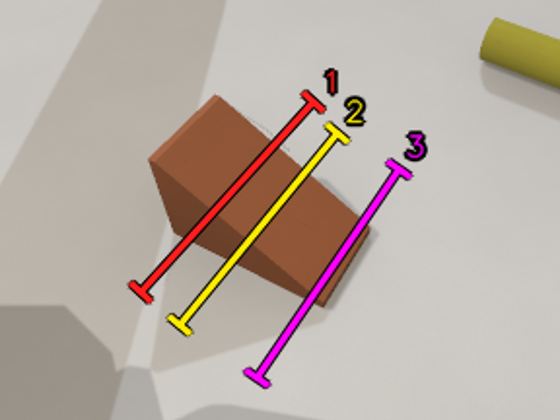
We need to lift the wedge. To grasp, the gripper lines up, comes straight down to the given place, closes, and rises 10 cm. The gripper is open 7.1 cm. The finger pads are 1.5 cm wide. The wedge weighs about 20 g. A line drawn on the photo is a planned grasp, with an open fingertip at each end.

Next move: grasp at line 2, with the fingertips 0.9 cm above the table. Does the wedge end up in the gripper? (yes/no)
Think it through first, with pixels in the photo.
Open fingertips: (179, 325) and (337, 133)
Way in: clear.
The fingers overlap it by 1.4 cm from their tips.
Width at the pads: 2.5 cm
Once gripped, the pads press on it head-on.
Weight: about 20 g
Center of mass: (248, 199), 0.6 cm horizontally from the middle of where it's gripped
The pads can hold that.
Answer: yes
